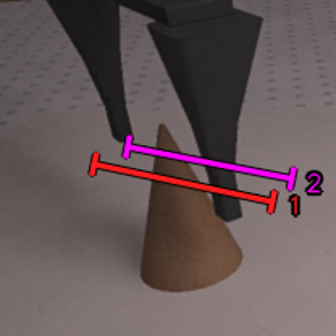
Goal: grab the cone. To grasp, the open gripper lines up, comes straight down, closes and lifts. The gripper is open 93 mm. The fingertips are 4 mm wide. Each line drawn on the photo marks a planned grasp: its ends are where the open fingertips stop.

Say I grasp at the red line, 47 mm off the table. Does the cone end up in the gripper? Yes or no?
No
